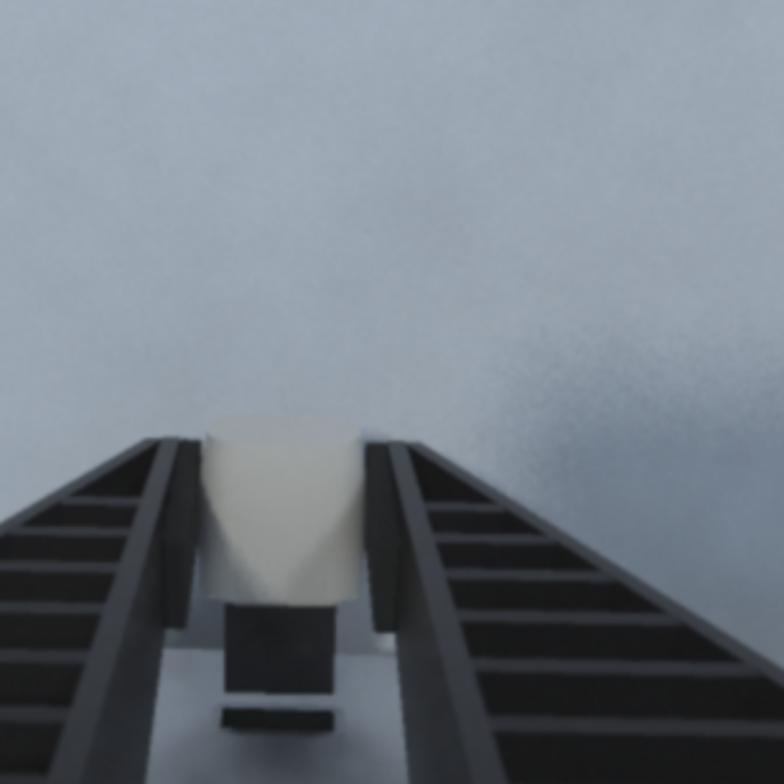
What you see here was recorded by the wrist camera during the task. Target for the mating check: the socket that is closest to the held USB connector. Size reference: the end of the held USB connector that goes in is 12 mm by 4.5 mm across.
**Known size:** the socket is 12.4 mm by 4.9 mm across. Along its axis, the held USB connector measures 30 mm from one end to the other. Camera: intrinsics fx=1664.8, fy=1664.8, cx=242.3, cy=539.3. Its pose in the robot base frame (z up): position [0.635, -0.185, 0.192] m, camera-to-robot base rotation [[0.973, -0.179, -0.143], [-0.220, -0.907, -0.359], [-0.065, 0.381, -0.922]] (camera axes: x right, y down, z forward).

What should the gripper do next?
Turn the held USB connector 2° clockwise, as seen from its back end. Shift the held USB connector 3.4 mm closer to the camera. Then push it straight in.

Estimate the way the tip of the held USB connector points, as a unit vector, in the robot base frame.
[-0.23, -0.97, 0.00]

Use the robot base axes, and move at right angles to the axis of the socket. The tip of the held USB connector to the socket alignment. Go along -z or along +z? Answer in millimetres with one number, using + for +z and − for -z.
+3.4

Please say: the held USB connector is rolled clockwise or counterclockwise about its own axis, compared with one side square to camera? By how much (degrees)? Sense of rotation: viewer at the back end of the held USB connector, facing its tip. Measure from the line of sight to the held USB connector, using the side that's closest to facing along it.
0°

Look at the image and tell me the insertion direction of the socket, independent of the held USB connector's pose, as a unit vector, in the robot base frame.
[-0.23, -0.97, 0.00]

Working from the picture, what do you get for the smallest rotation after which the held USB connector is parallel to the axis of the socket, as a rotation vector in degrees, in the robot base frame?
[0, 0, 0]

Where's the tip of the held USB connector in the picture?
(278, 686)

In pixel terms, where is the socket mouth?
(277, 719)

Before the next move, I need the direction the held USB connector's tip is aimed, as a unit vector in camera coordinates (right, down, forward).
[-0.01, 0.92, 0.38]

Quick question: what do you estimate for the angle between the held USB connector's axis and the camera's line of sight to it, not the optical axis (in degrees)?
63°

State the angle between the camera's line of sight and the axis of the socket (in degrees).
61°

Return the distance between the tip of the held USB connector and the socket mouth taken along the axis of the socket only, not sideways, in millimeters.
2.4 mm

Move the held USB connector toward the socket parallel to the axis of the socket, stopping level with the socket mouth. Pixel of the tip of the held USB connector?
(278, 705)
